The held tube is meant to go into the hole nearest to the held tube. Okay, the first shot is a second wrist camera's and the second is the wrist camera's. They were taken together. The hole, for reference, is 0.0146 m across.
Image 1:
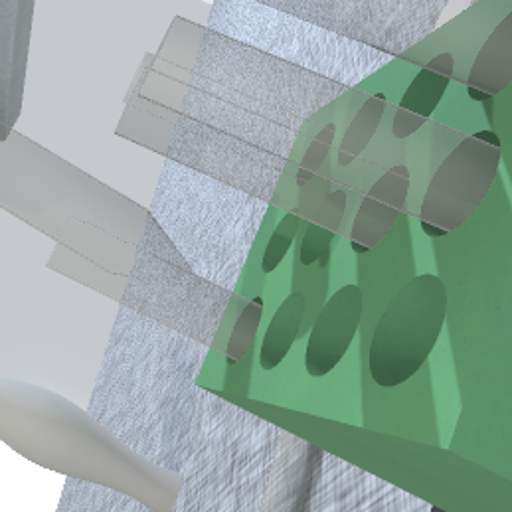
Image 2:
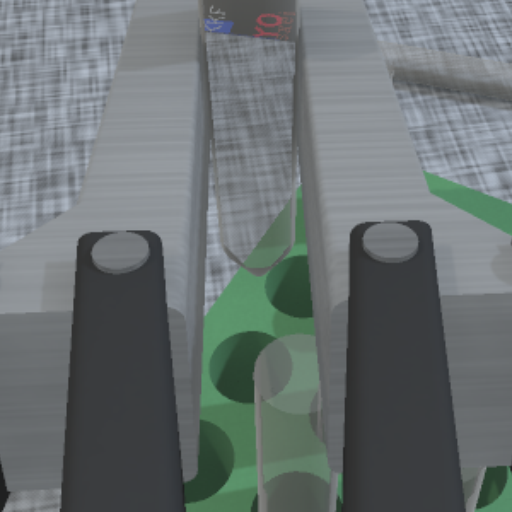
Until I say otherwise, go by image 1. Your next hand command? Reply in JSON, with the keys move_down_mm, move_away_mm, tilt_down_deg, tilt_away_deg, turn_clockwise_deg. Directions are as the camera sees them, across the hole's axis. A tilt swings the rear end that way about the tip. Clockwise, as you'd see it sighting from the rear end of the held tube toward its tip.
{"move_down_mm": -2.2, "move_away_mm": -5.3, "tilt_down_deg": 6, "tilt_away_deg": 7, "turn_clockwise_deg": 0}
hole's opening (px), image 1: (332, 330)
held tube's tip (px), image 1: (186, 276)
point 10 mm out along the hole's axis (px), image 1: (265, 298)
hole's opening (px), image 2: (250, 366)
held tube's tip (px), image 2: (258, 268)
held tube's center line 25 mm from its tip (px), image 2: (255, 183)
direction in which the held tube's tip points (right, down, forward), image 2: [-0.02, 0.62, 0.78]
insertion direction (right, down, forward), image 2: [-0.02, 0.74, 0.67]
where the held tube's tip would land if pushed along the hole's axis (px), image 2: (260, 339)
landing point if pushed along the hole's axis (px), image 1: (313, 337)
